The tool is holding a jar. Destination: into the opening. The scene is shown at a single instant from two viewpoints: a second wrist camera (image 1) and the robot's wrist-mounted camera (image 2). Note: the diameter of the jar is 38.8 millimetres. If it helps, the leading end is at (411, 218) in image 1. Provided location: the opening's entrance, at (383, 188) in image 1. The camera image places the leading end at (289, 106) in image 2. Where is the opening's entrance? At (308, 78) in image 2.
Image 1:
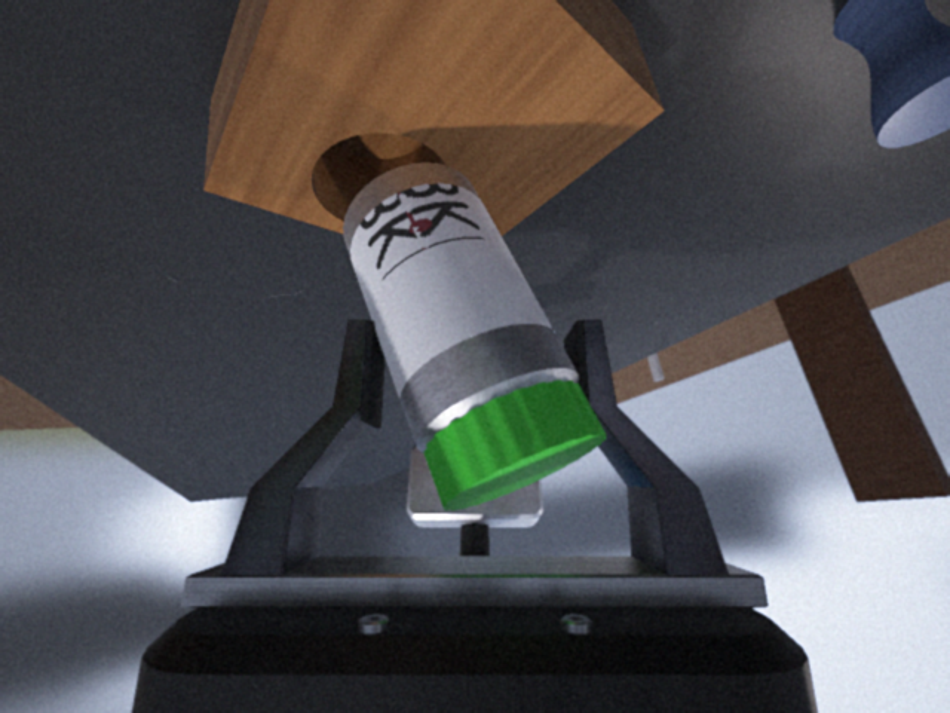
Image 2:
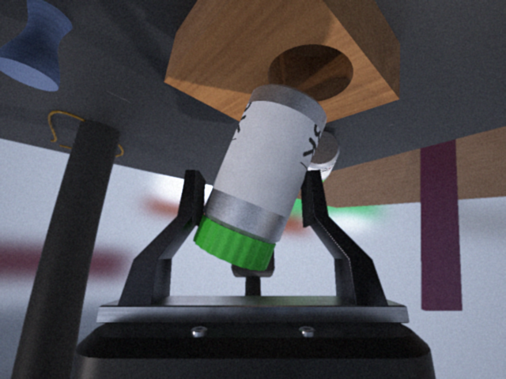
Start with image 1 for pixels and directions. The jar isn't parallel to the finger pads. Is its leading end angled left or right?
Left

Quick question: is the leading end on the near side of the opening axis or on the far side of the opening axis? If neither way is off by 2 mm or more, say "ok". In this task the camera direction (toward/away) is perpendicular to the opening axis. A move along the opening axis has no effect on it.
Near side

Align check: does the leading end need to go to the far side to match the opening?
Yes

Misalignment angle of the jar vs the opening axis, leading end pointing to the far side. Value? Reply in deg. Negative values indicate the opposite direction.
8

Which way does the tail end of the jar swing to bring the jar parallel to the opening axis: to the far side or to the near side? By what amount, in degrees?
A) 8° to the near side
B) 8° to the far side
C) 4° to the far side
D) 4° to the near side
B

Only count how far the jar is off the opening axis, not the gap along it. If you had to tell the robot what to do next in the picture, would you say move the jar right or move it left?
I'd say move it left.

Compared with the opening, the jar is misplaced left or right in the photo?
Right

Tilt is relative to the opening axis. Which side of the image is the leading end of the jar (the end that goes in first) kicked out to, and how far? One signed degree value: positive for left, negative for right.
13°

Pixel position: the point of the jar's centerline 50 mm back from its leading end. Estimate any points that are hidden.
(478, 367)

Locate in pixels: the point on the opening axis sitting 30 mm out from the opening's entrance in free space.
(391, 276)

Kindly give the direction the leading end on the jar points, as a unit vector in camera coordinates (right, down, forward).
[-0.38, -0.83, 0.41]

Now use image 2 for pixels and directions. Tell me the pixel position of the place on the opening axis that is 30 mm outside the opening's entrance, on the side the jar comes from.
(302, 134)

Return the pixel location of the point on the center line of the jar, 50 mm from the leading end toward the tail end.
(251, 200)

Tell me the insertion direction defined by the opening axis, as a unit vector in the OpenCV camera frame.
[0.14, -0.97, 0.20]

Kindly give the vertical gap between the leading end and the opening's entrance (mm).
14.4 mm

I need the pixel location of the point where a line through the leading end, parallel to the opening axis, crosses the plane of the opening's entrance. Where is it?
(292, 80)

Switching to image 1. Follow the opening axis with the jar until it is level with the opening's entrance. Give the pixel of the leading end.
(406, 177)
